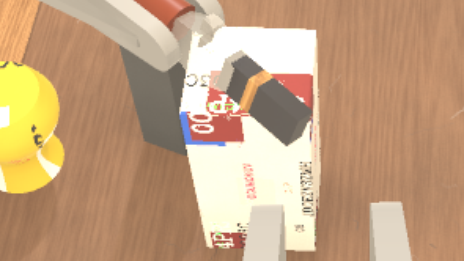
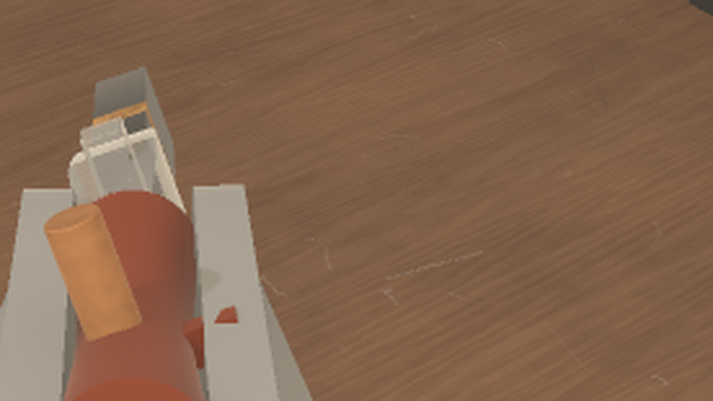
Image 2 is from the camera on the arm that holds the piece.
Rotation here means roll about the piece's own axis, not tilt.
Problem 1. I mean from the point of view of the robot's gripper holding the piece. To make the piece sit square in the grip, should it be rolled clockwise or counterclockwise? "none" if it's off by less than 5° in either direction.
clockwise
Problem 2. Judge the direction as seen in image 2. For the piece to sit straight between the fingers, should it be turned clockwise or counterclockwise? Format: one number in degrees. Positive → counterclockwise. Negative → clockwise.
-19
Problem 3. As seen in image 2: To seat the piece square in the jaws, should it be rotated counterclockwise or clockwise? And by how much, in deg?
clockwise, 19°
